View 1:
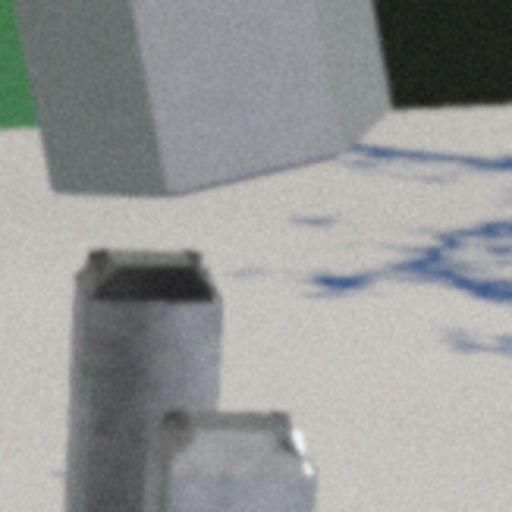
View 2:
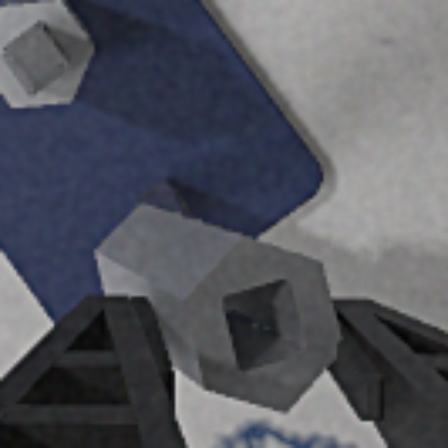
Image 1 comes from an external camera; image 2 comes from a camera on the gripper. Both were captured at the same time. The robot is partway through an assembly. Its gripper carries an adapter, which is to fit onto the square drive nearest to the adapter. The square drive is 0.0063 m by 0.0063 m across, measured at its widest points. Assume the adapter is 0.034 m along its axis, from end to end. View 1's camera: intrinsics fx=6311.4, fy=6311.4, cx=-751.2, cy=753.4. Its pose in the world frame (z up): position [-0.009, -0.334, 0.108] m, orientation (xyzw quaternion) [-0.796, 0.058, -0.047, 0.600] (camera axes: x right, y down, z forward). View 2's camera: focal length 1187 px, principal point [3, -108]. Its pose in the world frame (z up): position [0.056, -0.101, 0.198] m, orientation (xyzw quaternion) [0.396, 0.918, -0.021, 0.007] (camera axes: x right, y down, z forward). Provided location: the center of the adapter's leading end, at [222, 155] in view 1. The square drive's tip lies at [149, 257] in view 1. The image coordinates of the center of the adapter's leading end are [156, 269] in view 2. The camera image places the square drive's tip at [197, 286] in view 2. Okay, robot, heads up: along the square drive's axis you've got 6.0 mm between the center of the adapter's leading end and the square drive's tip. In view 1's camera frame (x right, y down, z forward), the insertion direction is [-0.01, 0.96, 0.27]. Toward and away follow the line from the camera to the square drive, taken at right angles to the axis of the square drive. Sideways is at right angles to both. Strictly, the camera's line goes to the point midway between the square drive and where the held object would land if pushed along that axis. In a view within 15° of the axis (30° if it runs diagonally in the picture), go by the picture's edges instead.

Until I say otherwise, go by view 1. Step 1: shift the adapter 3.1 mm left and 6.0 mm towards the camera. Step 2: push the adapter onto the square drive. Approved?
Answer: Not yet. That move goes the wrong way. Swing the adapter's rear end 13° right, pivoting on its leading end. Twist it 24° counterclockwise, as seen from its rear end. Shift the adapter 3.1 mm left and 6.0 mm away from the camera. Then guide it straight on.
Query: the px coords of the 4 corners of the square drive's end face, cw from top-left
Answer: [87, 246], [199, 247], [212, 269], [98, 268]
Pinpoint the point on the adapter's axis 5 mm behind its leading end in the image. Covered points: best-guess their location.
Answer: [201, 47]
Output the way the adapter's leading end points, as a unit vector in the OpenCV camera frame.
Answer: [0.22, 0.94, 0.25]
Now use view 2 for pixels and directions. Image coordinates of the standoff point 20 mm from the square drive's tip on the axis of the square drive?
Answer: [223, 342]
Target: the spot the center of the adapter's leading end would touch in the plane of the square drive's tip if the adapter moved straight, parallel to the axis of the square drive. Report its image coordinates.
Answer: [151, 255]
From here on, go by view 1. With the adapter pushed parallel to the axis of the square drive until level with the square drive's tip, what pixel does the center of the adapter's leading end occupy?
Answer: [215, 286]
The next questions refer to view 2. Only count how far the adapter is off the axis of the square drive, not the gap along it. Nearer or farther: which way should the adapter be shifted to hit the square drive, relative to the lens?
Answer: Farther
